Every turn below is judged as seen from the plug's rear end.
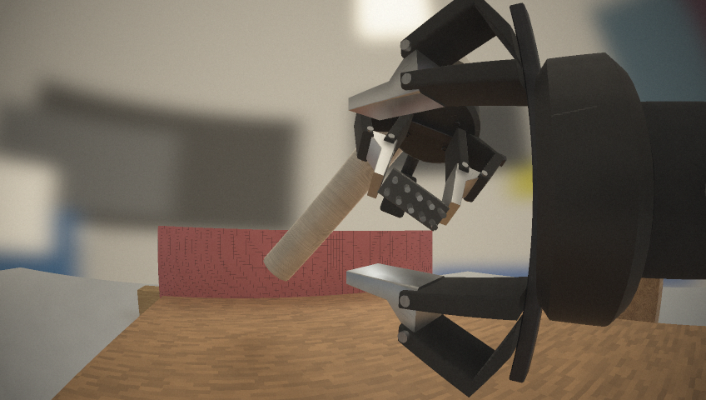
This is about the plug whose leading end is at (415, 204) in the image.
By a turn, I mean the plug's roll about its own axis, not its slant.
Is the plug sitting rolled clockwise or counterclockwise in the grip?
counterclockwise
